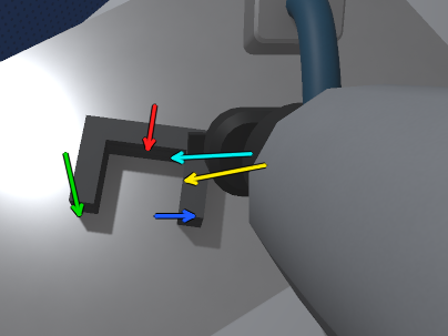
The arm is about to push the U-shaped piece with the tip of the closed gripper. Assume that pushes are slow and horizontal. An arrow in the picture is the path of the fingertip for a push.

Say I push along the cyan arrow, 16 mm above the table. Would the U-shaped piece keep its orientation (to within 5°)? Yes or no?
Yes
